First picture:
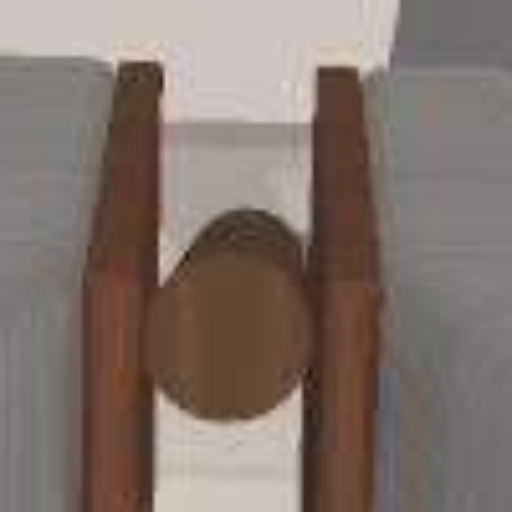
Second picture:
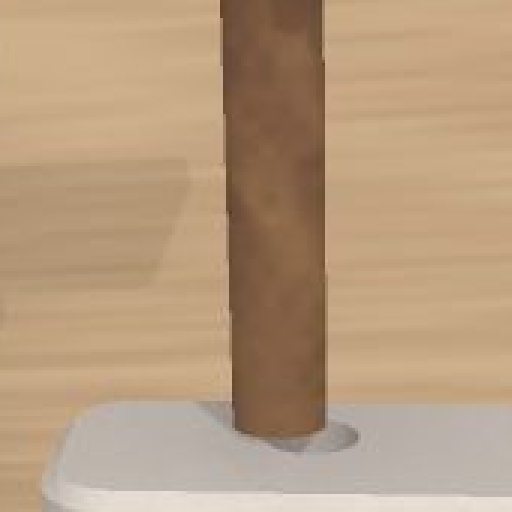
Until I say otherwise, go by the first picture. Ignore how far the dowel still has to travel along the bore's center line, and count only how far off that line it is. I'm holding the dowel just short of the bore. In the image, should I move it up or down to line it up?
down

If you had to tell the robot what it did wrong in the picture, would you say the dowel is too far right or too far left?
I'd say it's too far left.

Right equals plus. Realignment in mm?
2 mm

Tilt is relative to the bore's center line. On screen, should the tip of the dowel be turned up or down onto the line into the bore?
up
